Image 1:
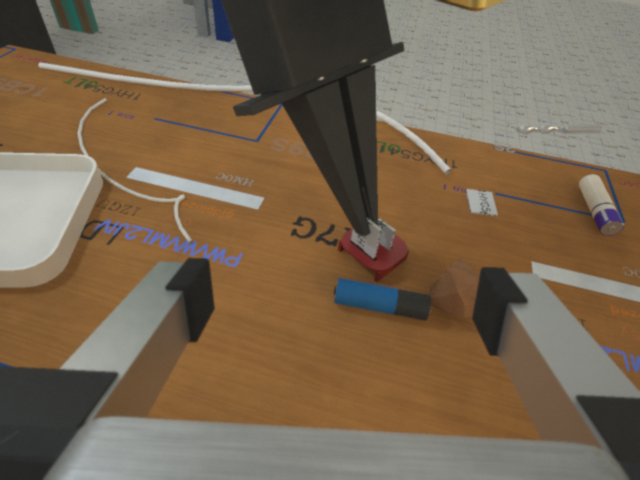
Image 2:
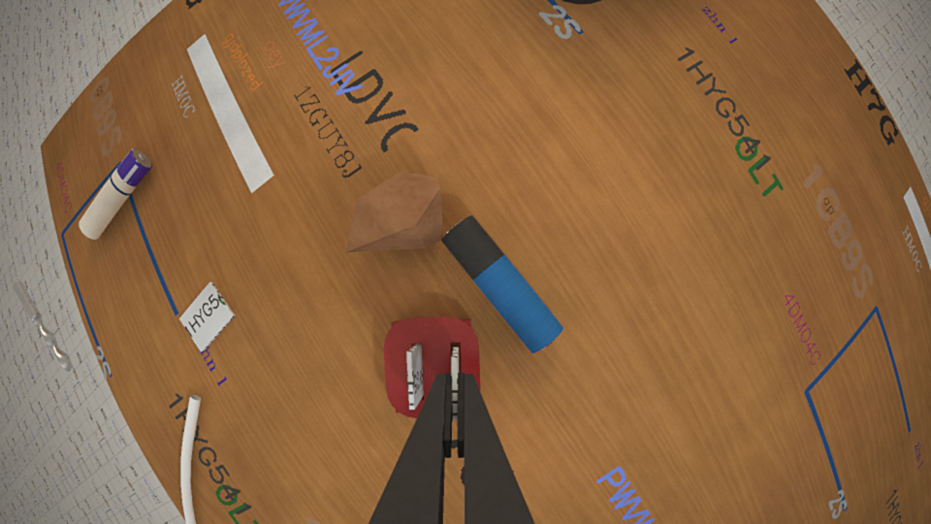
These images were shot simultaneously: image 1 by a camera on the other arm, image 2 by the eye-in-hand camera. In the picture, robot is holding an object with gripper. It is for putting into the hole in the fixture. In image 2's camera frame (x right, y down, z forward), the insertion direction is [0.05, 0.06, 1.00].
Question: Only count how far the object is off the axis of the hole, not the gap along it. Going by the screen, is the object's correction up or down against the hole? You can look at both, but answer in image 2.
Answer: The correction is up on the screen.
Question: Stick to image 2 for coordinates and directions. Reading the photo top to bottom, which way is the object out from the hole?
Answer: Toward the bottom
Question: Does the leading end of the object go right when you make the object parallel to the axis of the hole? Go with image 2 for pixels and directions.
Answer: Yes
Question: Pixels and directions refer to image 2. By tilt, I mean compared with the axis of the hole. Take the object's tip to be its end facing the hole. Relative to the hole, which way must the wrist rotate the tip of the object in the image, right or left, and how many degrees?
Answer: Right, 3 degrees
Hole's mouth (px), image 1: (363, 249)
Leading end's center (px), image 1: (362, 248)
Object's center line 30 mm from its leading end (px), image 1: (368, 222)
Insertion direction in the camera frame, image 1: [-0.07, 0.68, 0.73]
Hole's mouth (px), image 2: (456, 371)
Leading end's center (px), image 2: (456, 374)
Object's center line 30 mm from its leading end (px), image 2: (454, 388)
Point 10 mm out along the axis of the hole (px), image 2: (454, 376)
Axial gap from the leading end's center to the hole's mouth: 0.4 mm
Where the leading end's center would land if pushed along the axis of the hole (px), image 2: (456, 373)
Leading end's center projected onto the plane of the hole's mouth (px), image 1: (362, 249)
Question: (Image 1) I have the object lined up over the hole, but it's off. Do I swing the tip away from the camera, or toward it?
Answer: Toward the camera.
